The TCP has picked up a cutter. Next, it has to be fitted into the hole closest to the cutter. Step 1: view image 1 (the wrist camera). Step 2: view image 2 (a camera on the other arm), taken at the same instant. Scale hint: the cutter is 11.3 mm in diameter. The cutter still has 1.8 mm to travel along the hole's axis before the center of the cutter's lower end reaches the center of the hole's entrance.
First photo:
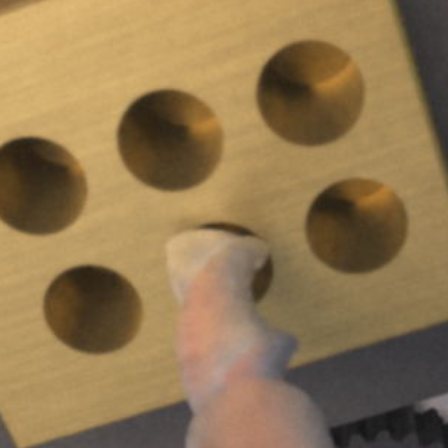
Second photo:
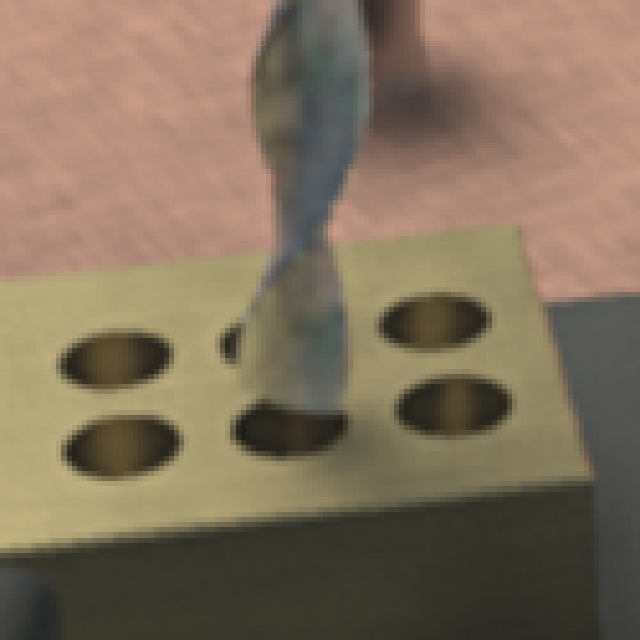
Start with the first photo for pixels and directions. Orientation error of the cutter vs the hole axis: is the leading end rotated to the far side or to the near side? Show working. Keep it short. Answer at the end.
Leading end at (216, 252)
30 mm back along its center line: (237, 349)
If it were straight, that would be at (199, 383)
The difference has a component of 36.1 px to the near side
At about 9.35 px/mm, that's 36.1 / 9.35 = 3.9 mm
Its tail end leans asin(3.9 / 30) = 7° that way, so its leading end points to the far side
Answer: Far side
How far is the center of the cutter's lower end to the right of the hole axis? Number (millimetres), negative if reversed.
-0.9
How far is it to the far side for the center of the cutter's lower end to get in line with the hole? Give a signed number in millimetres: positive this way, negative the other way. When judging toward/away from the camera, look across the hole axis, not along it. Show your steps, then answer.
The first photo: leading end at (216, 252), hole at (222, 269)
The second photo: leading end at (290, 394), hole at (289, 426)
Let g be the gap along the axis, d the offset away from the first photo's camera, and s the offset to the right in the first photo
s ≈ -0.9 mm
In the first photo it looks -1.8 mm out along the axis: 0.42 g + 0.91 d + 0.01 s = -1.8
In the second photo it looks 3.1 mm out along the axis: 0.84 g - 0.49 d - 0.24 s = 3.1
Solving: g = 1.8 mm, d = -2.8 mm
Answer: 2.8
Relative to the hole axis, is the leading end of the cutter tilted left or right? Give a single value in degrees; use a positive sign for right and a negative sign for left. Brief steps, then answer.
Leading end at (216, 252)
30 mm back along its center line: (237, 349)
If it were straight, that would be at (199, 383)
The difference has a component of 33.2 px right
At about 10.71 px/mm, that's 33.2 / 10.71 = 3.1 mm
Its tail end leans asin(3.1 / 30) = 6° that way, so its leading end points left
Answer: -6
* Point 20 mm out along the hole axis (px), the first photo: (212, 351)
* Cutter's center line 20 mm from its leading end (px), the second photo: (301, 209)
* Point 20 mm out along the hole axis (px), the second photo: (269, 249)
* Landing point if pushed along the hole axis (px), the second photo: (291, 409)
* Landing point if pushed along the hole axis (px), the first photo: (217, 245)
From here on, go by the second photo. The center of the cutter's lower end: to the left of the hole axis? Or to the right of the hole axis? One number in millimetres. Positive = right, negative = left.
0.4
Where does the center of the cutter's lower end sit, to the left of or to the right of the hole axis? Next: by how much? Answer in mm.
0.4 mm right
